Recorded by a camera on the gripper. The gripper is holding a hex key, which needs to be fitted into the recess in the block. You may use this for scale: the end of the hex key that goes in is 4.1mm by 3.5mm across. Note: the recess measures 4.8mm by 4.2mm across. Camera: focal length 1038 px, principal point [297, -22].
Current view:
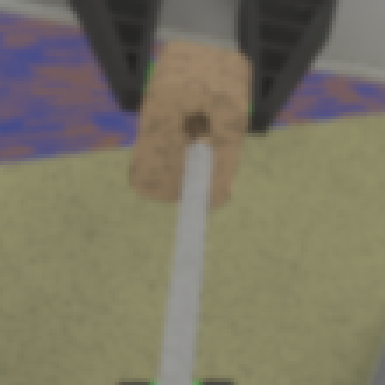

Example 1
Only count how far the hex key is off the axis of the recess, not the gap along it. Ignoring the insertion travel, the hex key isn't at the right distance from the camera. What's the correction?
Move it farther from the camera.
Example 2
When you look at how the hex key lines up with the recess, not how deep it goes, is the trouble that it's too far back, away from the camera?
No
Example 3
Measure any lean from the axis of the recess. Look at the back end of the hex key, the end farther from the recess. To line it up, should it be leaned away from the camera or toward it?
Toward it
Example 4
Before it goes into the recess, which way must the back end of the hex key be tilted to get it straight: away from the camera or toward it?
The back end must be tilted 7.7° toward the camera.
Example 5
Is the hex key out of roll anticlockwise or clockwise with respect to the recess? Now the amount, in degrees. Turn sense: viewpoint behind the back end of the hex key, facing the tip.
Hard to tell from this view: somewhere between 17.0° clockwise and 17.0° anticlockwise. A closer look or another angle would help.
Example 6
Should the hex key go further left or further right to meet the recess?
left
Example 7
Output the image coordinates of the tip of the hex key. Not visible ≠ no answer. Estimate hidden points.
[200, 152]
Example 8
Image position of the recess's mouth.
[196, 126]
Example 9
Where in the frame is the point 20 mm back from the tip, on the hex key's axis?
[191, 240]
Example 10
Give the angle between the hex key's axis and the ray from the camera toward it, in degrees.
33.2
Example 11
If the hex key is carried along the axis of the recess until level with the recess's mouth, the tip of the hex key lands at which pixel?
[205, 122]
